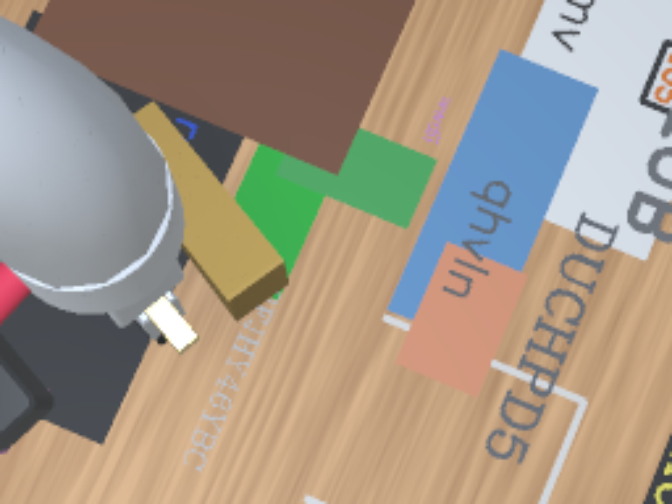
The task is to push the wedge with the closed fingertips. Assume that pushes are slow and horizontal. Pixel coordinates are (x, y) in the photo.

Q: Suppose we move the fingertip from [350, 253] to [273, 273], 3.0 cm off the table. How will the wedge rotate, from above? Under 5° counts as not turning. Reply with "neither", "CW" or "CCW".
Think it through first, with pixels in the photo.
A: In the photo, it goes mostly left.
The center of mass is at [211, 229]. Projected to the push's height, it's at [208, 220].
The push's line passes below the center of mass.
Pushing left, below the center of mass, turns it clockwise.
Answer: CW
